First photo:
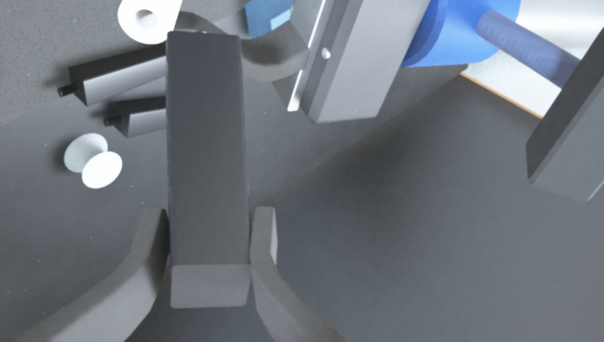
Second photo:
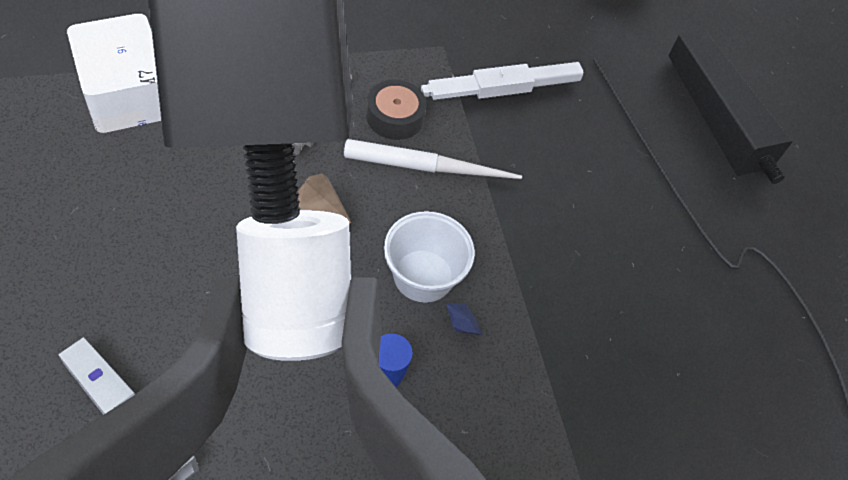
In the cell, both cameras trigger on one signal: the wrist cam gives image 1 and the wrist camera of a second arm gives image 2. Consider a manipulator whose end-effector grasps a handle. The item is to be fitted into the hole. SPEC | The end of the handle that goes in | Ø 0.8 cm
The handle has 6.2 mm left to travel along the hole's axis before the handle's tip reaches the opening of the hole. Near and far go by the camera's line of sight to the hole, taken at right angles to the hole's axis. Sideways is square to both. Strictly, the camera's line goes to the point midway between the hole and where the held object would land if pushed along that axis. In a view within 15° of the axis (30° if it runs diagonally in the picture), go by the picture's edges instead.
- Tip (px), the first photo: (201, 38)
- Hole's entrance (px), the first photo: (145, 20)
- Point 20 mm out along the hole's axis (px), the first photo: (135, 49)
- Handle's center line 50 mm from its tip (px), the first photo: (204, 127)
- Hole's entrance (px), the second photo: (293, 222)
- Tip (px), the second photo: (276, 215)
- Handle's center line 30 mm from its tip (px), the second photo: (256, 23)
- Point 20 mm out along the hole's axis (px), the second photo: (287, 114)
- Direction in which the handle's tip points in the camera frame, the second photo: [0.02, 0.92, 0.39]
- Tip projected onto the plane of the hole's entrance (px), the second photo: (278, 253)
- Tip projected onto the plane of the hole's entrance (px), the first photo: (203, 29)
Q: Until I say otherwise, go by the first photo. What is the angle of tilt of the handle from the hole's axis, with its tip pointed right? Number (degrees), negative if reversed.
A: -8.5
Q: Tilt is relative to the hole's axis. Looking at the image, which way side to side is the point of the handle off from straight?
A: Left
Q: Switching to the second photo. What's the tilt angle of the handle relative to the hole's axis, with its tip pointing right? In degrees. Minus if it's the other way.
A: 2.1
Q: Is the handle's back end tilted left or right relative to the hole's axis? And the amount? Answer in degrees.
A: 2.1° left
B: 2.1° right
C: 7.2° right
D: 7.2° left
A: A
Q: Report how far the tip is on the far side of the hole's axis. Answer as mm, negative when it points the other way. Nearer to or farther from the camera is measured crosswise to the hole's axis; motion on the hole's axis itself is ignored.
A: -21.7
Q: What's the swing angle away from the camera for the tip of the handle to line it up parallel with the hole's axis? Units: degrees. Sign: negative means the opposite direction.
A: -8.3
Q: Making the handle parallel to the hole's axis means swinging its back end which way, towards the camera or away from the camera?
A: Away
